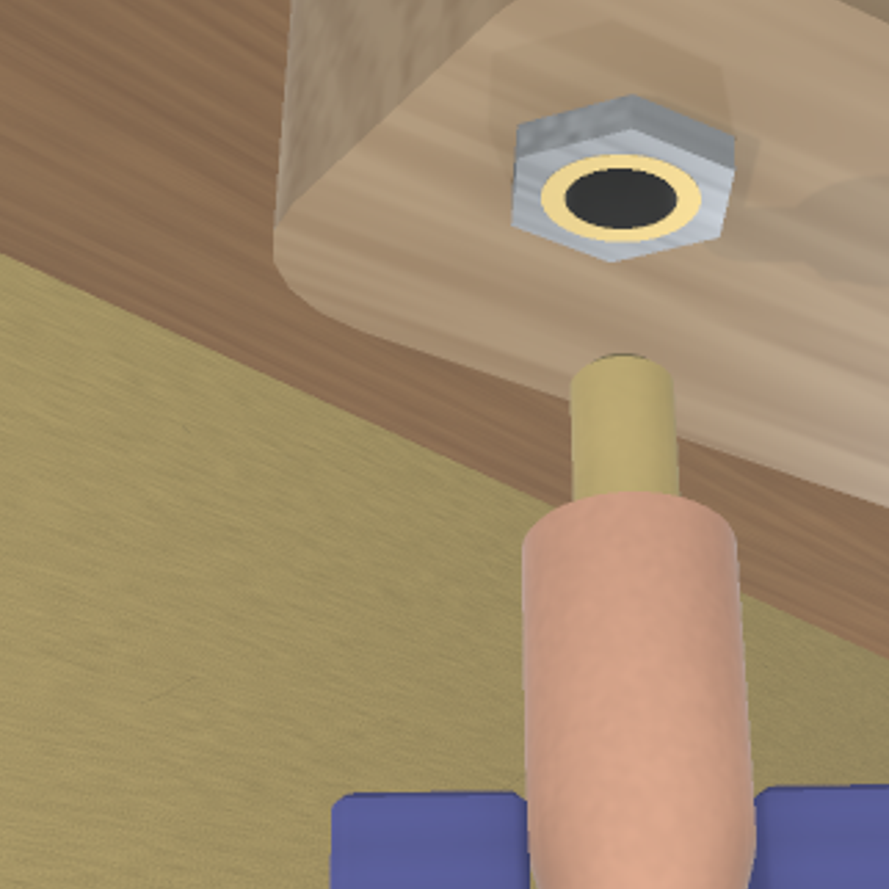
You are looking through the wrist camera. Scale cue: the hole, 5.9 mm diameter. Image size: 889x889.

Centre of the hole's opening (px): [621, 198]
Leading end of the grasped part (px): [621, 374]
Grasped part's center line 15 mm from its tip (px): [631, 618]
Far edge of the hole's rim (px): [620, 228]
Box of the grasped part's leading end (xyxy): [585, 353, 657, 395]
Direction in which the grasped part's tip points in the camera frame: [-0.03, -0.86, 0.51]
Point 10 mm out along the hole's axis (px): [618, 368]
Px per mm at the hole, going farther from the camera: 10.5
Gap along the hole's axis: 7.2 mm
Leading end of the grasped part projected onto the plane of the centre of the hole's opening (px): [622, 257]
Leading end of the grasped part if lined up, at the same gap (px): [619, 320]
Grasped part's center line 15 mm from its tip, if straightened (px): [617, 636]

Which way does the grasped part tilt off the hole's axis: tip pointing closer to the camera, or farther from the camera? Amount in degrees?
8° farther

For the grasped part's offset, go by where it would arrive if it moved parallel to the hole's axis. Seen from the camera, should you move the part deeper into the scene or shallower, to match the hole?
Shallower

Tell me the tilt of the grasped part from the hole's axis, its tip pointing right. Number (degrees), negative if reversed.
-3

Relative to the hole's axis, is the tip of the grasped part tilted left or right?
Left
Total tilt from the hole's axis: 8°
